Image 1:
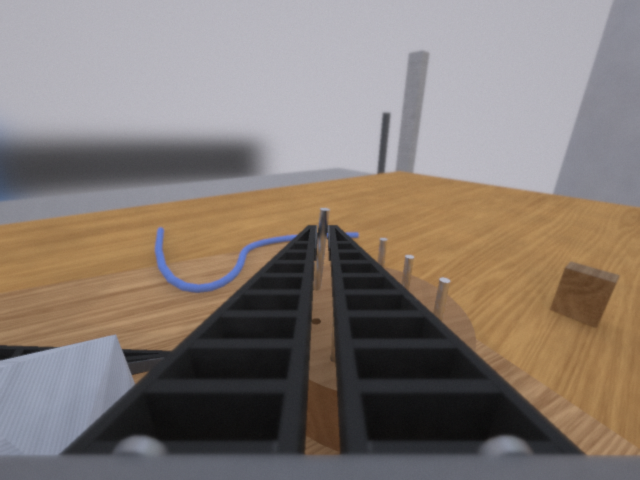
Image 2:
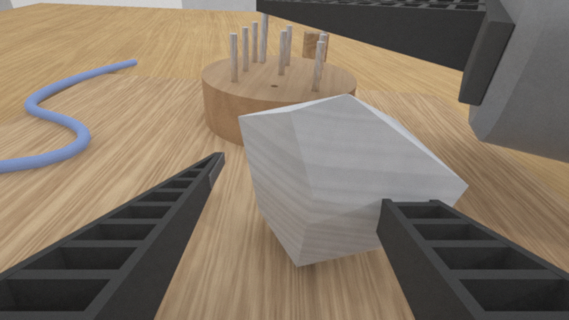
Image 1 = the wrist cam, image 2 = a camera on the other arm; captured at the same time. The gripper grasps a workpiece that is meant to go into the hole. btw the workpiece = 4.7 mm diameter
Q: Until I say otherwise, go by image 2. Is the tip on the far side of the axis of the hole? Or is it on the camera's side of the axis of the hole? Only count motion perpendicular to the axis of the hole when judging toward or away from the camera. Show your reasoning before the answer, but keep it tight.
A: Image 2: tip at (262, 63), hole at (274, 85)
Image 1: tip at (316, 290), hole at (316, 321)
Let g be the gap along the axis, d the offset away from image 2's camera, and s the offset to the right in image 2
s ≈ -8.3 mm
In image 2 it looks 13.1 mm out along the axis: 0.95 g + 0.32 d + 0.01 s = 13.1
In image 1 it looks -0.2 mm across the axis (right is positive): 0.86 d + 0.52 s = -0.2
Solving: g = 12.3 mm, d = 4.8 mm
Answer: Far side
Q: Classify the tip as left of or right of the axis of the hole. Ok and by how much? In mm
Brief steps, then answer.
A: Tip at (262, 63), hole at (274, 85)
Gap along the axis ≈ 12.3 mm
Pushed straight in, it lands at (261, 83)
Its miss has a component of 12.8 px left
Scale that way ≈ 1.54 px/mm
Offset = 12.8 / 1.54 = 8.3 mm
Answer: Left, 8.3 mm
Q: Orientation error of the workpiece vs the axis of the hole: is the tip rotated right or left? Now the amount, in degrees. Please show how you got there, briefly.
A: Tip at (262, 63)
20 mm back along its center line: (264, 29)
If it were straight, that would be at (262, 29)
The difference has a component of 1.5 px right
At about 1.67 px/mm, that's 1.5 / 1.67 = 0.9 mm
Its rear end leans asin(0.9 / 20) = 3° that way, so its tip points left
Answer: Left, 3°
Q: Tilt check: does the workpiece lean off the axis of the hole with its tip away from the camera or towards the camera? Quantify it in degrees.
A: Towards, 3°
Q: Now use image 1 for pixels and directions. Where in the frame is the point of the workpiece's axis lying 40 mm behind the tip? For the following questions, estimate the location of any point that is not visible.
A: (323, 218)
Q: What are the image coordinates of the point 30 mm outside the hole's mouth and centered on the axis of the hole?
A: (317, 269)
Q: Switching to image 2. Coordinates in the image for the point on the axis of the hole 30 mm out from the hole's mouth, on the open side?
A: (276, 36)
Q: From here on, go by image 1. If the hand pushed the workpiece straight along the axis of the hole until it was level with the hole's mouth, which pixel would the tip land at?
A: (315, 309)
